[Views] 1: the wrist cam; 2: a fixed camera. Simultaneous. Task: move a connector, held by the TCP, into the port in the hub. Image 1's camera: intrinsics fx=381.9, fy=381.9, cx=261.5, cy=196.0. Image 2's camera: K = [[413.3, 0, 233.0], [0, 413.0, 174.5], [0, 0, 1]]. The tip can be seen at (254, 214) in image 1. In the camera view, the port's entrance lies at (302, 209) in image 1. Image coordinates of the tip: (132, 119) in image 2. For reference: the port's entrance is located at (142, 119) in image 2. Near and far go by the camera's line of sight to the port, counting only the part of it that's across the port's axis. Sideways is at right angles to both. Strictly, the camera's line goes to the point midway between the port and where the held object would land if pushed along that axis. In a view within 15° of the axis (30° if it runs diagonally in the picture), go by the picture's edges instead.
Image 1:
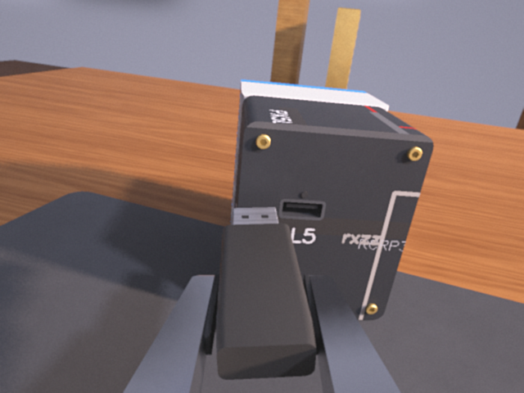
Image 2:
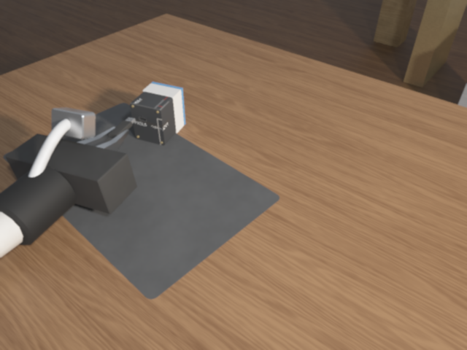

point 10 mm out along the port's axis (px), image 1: (307, 225)
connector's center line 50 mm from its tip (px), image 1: (266, 353)
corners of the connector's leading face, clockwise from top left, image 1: (233, 207), (275, 206), (275, 220), (233, 221)
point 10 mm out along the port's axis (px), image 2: (139, 122)
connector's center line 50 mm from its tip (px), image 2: (113, 135)
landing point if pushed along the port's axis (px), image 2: (134, 116)
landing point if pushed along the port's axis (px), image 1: (253, 204)

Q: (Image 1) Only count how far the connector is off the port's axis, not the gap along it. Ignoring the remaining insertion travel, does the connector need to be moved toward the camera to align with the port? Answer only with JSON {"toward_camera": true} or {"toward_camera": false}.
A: {"toward_camera": false}

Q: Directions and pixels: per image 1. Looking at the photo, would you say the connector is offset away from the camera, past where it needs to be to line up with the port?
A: No
